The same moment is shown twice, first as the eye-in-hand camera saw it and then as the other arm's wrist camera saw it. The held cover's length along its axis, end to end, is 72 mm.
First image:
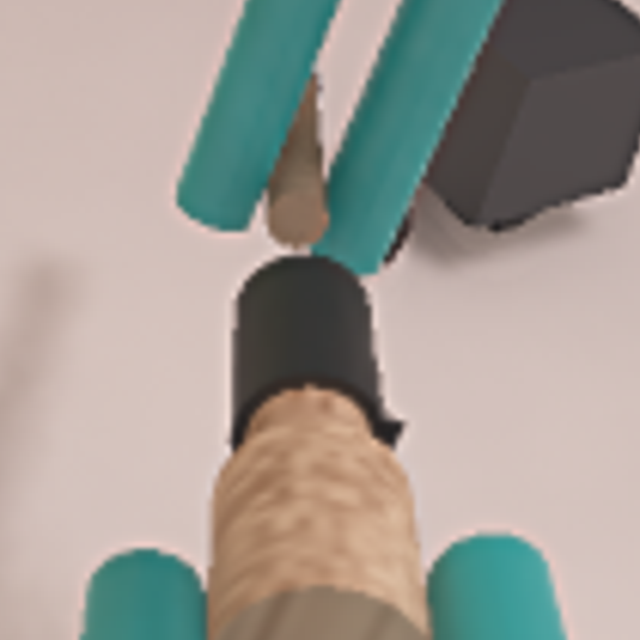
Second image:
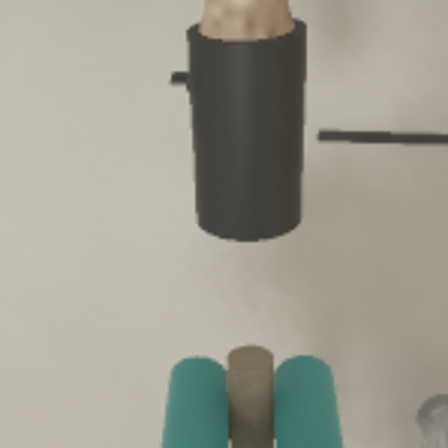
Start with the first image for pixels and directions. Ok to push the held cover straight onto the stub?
Yes. It's lined up and straight, so guide it straight on.
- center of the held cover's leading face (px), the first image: x=301, y=314
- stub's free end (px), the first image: x=297, y=220
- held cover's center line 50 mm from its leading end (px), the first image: x=313, y=541
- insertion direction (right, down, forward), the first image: [0.06, -0.54, 0.84]
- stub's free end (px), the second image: x=250, y=358
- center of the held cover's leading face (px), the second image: x=248, y=218
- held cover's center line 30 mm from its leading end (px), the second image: x=246, y=32
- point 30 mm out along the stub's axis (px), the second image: x=248, y=208
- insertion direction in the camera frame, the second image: [0.06, 0.84, 0.54]
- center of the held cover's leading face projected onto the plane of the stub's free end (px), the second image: x=250, y=358
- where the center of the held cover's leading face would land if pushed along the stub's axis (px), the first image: x=297, y=220
